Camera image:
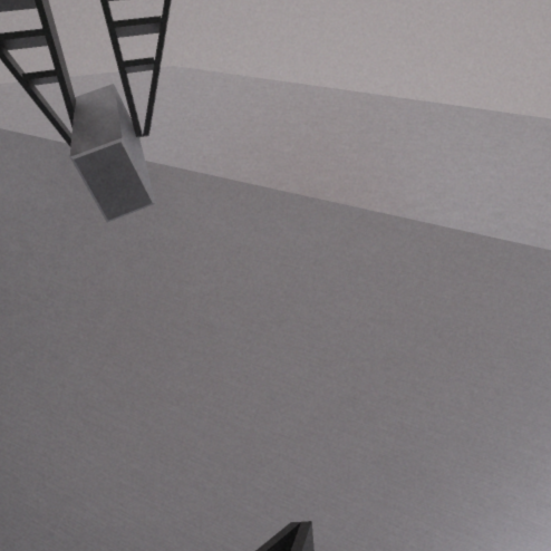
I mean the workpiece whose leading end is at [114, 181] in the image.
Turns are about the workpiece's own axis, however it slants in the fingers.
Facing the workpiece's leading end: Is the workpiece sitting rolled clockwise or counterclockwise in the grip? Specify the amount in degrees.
Counterclockwise, 11 degrees

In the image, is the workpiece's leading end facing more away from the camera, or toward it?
Toward

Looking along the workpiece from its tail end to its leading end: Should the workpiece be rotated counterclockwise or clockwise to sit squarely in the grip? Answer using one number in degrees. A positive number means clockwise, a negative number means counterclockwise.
-11
